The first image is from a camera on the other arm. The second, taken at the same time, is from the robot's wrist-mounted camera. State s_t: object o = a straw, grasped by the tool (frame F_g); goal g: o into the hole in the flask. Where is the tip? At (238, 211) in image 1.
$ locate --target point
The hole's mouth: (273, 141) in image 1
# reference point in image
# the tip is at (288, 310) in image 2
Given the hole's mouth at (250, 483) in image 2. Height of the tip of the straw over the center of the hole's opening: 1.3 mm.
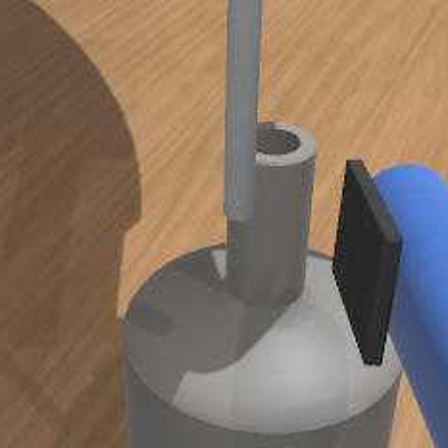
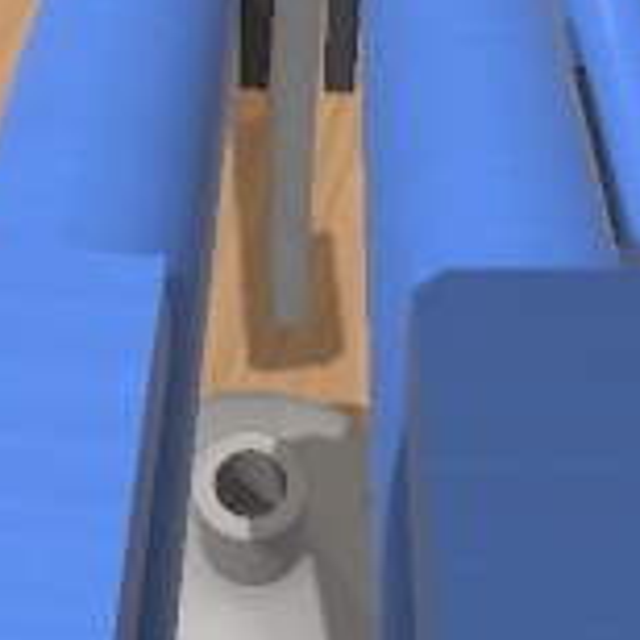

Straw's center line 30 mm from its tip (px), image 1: (244, 30)
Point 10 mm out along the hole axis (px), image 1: (276, 89)
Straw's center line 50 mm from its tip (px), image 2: (296, 103)
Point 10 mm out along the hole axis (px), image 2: (249, 462)
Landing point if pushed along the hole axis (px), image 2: (288, 313)
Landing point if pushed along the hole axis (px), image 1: (238, 218)

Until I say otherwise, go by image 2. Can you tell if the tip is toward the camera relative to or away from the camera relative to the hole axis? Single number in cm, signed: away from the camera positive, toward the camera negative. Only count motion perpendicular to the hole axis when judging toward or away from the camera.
2.4

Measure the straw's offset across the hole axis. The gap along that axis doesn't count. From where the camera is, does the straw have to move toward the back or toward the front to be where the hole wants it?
front

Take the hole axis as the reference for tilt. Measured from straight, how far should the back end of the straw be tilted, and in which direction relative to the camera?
4°, toward the camera

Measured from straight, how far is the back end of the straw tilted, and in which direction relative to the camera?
4°, away from the camera

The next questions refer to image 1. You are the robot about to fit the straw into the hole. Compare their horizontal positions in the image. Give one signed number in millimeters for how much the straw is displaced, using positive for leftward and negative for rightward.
+5 mm
